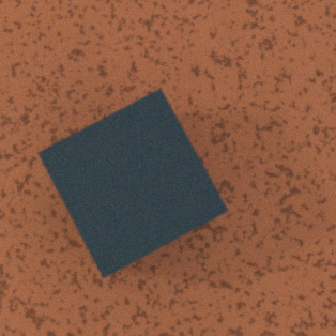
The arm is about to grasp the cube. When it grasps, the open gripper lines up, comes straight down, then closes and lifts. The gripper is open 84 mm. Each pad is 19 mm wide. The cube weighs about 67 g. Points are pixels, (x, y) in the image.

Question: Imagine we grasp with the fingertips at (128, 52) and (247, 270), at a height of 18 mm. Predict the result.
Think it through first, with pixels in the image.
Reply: Way in: clear.
The fingers overlap it by 24 mm from their tips.
Width at the pads: 41 mm
Once gripped, the pads press on it head-on.
Weight: about 67 g
Center of mass: (130, 186), 19 mm horizontally from the middle of where it's gripped
The pads can hold that.
Answer: It's held firmly, and lifts cleanly.
